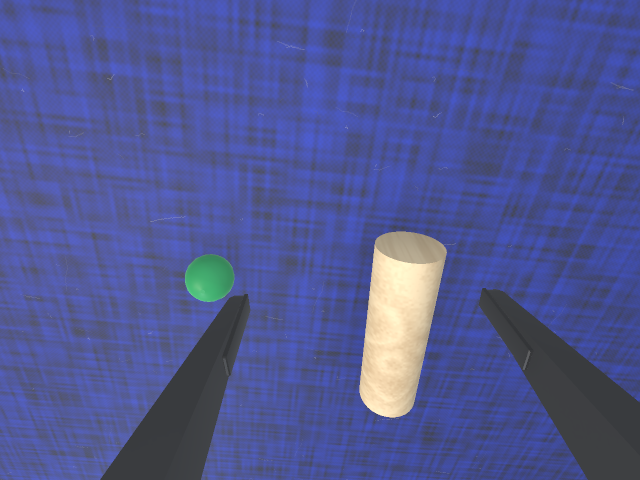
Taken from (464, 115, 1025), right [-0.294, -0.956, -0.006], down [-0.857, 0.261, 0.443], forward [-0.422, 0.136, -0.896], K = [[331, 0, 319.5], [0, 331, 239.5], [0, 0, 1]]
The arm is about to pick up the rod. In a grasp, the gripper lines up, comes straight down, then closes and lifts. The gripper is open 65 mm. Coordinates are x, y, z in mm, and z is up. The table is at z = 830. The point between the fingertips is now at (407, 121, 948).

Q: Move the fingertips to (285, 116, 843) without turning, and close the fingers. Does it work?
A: Yes
